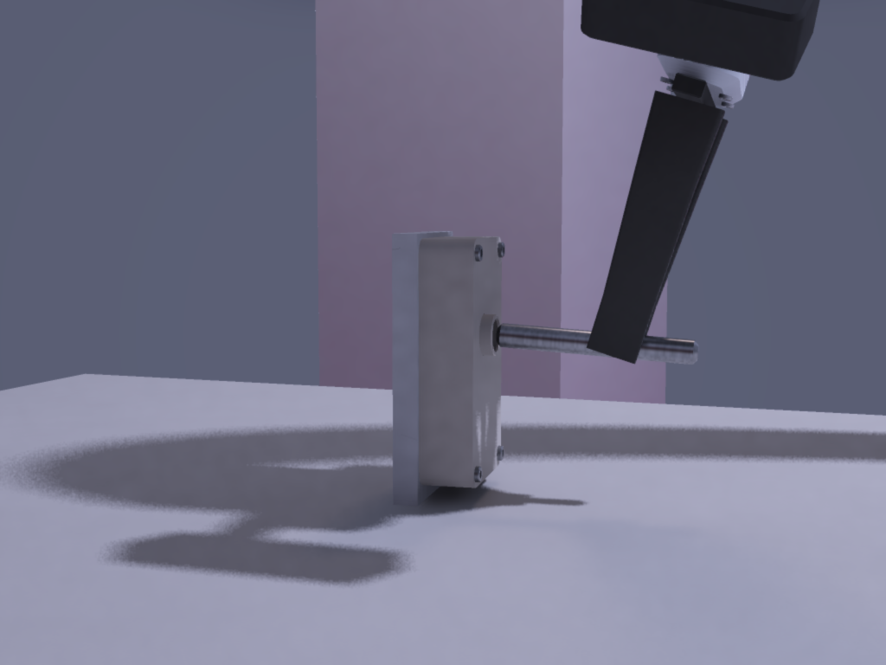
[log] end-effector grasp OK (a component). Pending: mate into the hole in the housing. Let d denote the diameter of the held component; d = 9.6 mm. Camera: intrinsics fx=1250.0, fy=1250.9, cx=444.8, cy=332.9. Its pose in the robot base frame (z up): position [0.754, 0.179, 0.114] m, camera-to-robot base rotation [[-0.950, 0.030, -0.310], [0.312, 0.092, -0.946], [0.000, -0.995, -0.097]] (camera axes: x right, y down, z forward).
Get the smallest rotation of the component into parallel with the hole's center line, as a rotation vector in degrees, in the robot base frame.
[2, 3, 0]
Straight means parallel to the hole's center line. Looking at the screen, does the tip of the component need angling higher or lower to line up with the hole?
Lower
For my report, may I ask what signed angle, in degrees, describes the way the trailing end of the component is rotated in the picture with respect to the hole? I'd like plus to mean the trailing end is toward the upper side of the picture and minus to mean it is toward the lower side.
-4°
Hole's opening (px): (496, 335)
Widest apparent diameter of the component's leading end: 16 px
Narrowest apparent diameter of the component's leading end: 3 px
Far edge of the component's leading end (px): (499, 334)
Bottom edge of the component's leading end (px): (497, 342)
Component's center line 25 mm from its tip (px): (560, 340)
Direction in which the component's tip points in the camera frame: [-0.97, -0.09, 0.23]
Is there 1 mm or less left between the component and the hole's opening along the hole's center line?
Yes
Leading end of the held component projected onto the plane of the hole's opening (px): (496, 334)
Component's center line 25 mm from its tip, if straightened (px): (560, 336)
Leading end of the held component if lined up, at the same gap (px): (497, 335)
